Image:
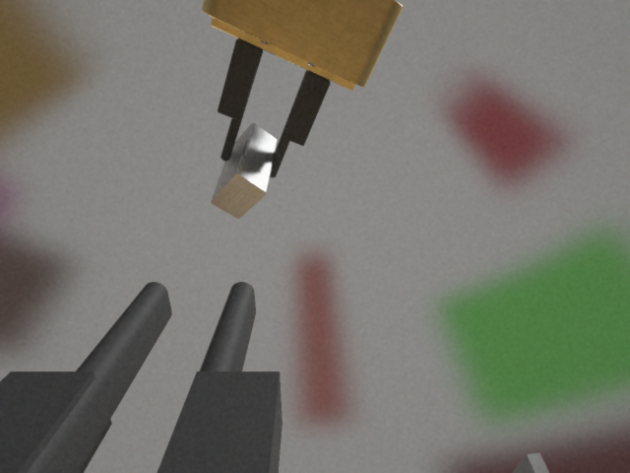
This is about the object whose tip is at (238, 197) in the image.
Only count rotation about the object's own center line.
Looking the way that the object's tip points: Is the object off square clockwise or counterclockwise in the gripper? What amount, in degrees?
Counterclockwise, 19°
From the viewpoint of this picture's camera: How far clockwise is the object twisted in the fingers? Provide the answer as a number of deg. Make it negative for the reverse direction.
19
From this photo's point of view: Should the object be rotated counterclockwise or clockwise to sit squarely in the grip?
Counterclockwise
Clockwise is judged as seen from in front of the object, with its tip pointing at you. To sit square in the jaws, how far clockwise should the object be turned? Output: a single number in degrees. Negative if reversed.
-19
